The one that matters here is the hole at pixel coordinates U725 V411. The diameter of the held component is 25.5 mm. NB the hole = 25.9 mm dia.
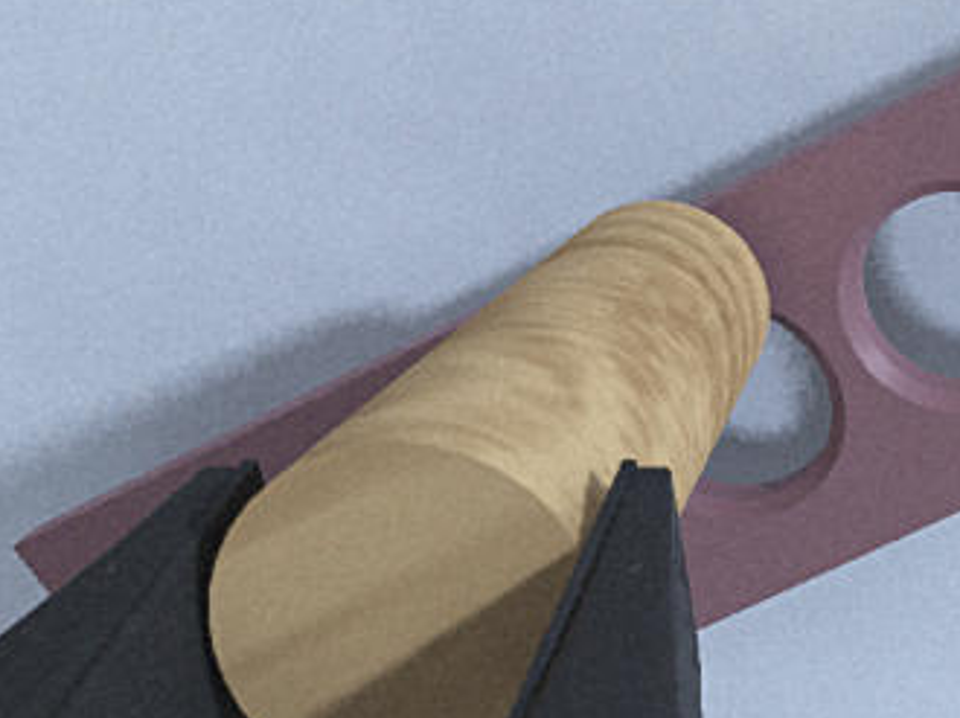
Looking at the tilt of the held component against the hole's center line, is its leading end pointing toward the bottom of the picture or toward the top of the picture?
Down
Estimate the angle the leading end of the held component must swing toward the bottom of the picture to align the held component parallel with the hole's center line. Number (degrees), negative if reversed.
-7.5
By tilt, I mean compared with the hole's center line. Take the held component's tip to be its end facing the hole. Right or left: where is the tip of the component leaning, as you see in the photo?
left
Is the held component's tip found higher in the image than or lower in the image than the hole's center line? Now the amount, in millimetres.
Higher, 15.4 mm
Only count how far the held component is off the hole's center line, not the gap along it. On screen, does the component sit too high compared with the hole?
Yes
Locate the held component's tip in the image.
(661,307)
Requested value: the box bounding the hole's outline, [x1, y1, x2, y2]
[621, 312, 828, 505]
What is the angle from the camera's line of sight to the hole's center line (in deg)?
24.5°
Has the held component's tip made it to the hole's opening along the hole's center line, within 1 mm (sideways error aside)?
No
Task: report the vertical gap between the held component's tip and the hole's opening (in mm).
5.7 mm
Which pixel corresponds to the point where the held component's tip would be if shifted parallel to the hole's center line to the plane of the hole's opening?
(672,292)
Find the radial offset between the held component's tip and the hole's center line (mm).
16.3 mm
